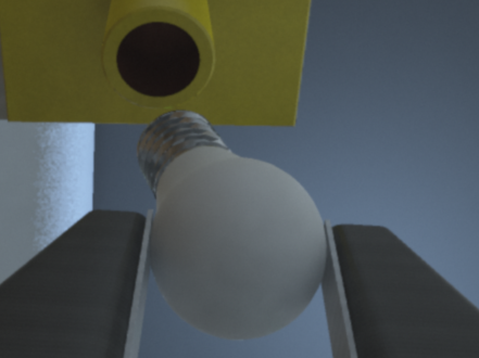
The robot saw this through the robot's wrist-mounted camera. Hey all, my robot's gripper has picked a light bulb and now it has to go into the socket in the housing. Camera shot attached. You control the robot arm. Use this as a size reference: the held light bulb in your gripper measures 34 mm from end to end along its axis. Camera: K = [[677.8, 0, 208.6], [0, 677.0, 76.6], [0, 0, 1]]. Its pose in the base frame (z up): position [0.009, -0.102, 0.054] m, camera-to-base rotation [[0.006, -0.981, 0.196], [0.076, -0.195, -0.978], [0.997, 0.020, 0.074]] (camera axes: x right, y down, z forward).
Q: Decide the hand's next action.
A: Swing the light bulb's back end 16 deg to the left and 4 deg away from the viewer, pivoting on its leading end. Move the light bulb 2.5 mm to the left and 9.6 mm toward the viewer. Then push it straight in.
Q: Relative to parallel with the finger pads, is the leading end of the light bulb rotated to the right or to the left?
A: left
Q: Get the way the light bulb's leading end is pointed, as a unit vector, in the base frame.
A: [0.53, -0.81, -0.27]
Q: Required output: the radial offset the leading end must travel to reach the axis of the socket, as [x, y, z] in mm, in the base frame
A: [7.5, 5.9, -2.7]
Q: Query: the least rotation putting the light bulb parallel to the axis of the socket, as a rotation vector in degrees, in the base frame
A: [-12, -10, 5]
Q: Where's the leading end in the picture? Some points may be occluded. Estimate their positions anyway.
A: (175, 145)
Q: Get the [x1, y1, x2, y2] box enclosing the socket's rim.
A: [116, 21, 200, 96]
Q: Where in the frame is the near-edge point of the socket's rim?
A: (158, 21)
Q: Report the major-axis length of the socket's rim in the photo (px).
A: 84
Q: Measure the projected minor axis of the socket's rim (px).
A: 75
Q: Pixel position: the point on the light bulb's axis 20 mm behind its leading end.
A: (223, 222)
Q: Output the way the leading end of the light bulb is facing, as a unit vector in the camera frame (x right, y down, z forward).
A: [-0.32, -0.37, 0.87]
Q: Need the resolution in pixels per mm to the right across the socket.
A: 6.8
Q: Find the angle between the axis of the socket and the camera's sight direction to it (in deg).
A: 25
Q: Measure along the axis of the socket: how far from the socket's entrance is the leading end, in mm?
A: 8.4 mm
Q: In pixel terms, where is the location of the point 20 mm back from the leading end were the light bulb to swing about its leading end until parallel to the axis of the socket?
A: (177, 237)
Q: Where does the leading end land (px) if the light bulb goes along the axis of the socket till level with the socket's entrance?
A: (174, 116)
